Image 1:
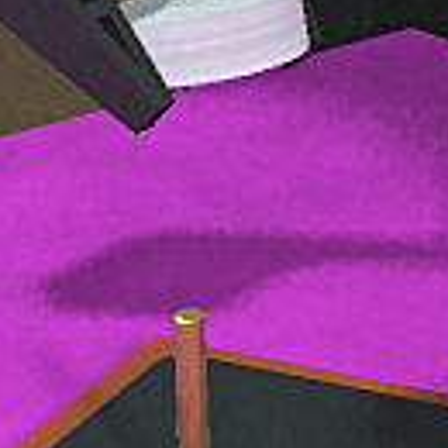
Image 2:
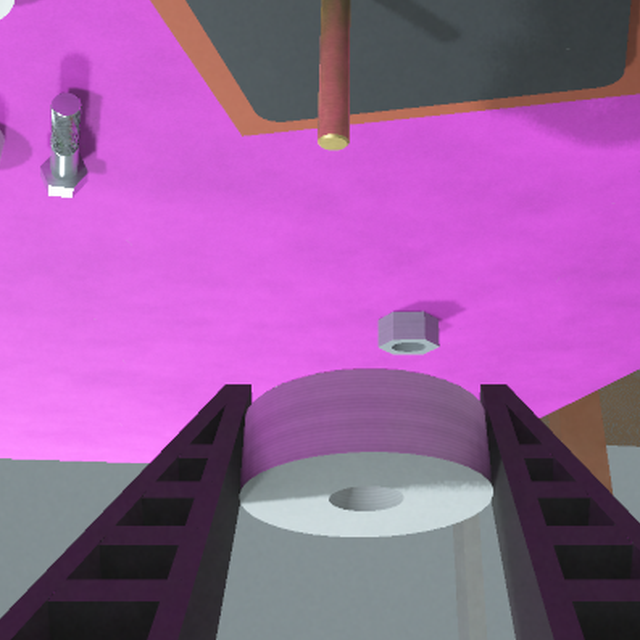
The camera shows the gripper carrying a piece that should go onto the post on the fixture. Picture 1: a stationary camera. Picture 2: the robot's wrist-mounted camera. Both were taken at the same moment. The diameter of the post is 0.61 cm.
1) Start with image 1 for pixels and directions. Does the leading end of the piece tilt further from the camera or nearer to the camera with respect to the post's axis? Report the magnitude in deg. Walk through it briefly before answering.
If it were straight, the piece would be seen about 71° from end-on
It's seen about 79° from end-on
Its back end leans 79 - 71 = 8° further from the camera, so its leading end points nearer to the camera
Final answer: 8° nearer
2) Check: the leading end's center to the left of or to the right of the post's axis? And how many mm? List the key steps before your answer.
Leading end at (207, 63), post at (188, 314)
Gap along the axis ≈ 49.4 mm
Pushed straight on, it lands at (216, 306)
Its miss has a component of 28.2 px to the right
Scale that way ≈ 5.23 px/mm
Offset = 28.2 / 5.23 = 5.4 mm
Final answer: 5.4 mm right
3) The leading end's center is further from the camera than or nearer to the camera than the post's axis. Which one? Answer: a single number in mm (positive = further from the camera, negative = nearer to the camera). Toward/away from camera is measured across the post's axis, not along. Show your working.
Image 1: leading end at (207, 63), post at (188, 314)
Image 2: leading end at (365, 420), post at (333, 144)
Let g be the gap along the axis, d the offset away from image 1's camera, and s the offset to the right in image 1
s ≈ 5.4 mm
In image 1 it looks 46.1 mm out along the axis: 0.91 g + 0.42 d = 46.1
In image 2 it looks 44.3 mm out along the axis: 0.88 g - 0.33 d + 0.35 s = 44.3
Solving: g = 49.3 mm, d = 2.9 mm
Final answer: 2.9
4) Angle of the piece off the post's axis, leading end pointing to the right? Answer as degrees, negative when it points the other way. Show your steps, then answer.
Leading end at (207, 63)
10 mm back along its center line: (198, 10)
If it were straight, that would be at (205, 11)
The difference has a component of 7.3 px to the left
At about 5.44 px/mm, that's 7.3 / 5.44 = 1.3 mm
Its back end leans asin(1.3 / 10) = 7° that way, so its leading end points to the right
Final answer: 7
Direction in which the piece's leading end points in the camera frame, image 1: [0.16, 0.97, 0.20]
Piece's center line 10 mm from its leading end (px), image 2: (366, 484)
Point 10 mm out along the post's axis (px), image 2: (332, 192)
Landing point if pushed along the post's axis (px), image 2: (364, 149)
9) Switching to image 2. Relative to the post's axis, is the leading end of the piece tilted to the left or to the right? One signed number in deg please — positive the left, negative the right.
1
